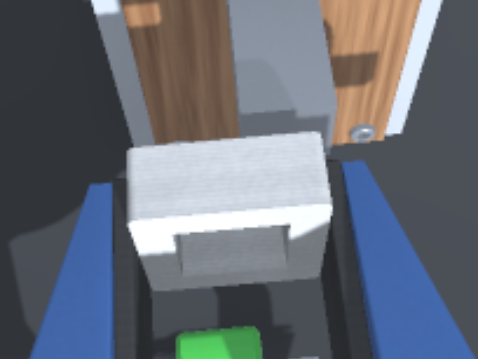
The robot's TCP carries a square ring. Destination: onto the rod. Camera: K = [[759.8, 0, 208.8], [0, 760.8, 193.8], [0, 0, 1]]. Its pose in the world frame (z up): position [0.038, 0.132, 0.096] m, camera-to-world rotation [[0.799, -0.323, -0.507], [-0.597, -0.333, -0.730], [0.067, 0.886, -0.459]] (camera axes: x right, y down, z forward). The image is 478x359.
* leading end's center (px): (227, 183)
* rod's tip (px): (287, 135)
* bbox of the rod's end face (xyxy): [240, 105, 337, 162]
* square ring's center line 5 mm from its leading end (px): (230, 218)
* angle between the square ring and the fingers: 1.4°
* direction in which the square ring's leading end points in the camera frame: [-0.07, -0.89, 0.46]
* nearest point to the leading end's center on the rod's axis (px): (292, 175)
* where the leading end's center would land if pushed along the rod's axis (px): (223, 143)
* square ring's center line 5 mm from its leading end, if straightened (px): (230, 218)
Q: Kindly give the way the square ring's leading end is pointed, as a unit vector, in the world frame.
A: [0.00, 0.00, -1.00]
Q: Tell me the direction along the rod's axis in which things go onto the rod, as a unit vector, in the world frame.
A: [0.00, 0.00, -1.00]
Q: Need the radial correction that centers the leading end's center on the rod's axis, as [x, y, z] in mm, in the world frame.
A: [7.6, -4.1, 0.0]
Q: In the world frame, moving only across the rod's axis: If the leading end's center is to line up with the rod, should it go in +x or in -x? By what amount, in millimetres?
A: +x, 7.6 mm
